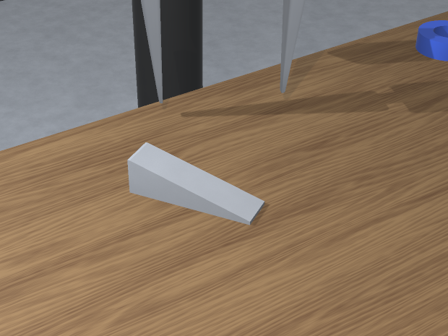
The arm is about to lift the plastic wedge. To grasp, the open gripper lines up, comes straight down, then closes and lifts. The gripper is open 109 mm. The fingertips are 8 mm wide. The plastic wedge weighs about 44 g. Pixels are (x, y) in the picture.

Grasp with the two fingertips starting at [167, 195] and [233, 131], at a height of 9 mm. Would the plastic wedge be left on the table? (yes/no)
no
